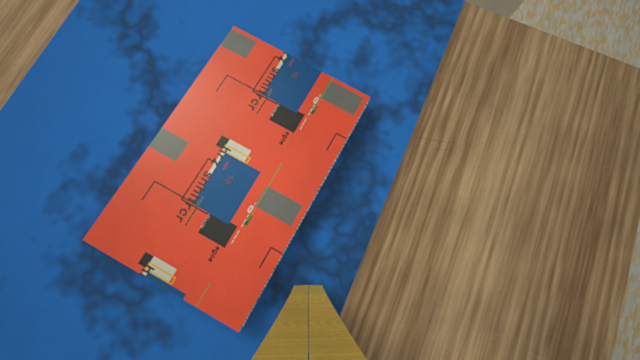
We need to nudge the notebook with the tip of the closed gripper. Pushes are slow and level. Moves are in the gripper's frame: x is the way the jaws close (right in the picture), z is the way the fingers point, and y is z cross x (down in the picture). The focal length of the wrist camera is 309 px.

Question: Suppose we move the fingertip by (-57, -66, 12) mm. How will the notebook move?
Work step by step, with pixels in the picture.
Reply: The push goes from (308, 298) to (203, 171).
In the picture, it goes mostly up.
The center of mass is at (238, 166).
The push's line passes left of the center of mass.
Pushing up, left of the center of mass, turns it clockwise.
Answer: It slides, and turns clockwise by about 25° (seen from above).
